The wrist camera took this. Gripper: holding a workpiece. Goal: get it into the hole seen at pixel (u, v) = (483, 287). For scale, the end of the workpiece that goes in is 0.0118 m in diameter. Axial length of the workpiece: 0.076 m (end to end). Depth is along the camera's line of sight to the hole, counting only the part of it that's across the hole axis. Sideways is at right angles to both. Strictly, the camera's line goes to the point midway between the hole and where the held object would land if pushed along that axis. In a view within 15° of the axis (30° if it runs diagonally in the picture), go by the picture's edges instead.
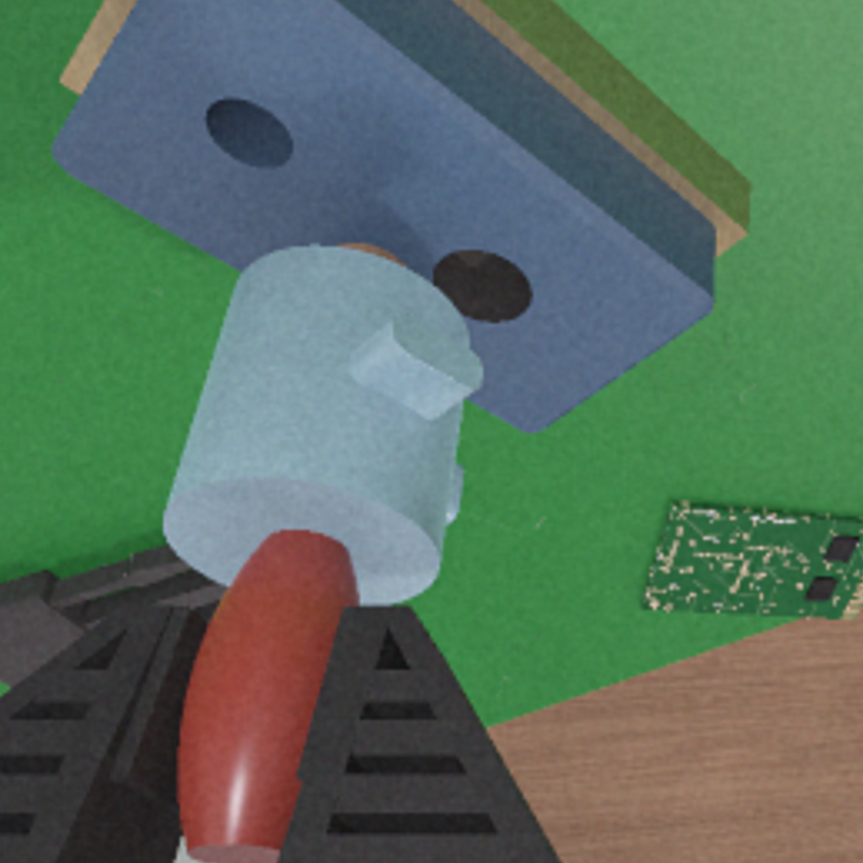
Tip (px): x=368, y=275
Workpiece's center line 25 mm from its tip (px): x=335, y=425
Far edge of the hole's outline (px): x=473, y=319
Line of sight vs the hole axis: 45°
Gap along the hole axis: 1.3 mm
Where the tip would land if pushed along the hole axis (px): x=370, y=268
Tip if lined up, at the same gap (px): x=481, y=294
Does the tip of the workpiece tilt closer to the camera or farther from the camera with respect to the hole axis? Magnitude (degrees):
0°
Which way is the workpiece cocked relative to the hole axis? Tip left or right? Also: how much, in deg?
2° left
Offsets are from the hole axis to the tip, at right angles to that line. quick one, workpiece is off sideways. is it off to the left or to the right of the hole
to the left
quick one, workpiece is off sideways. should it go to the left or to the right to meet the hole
to the right
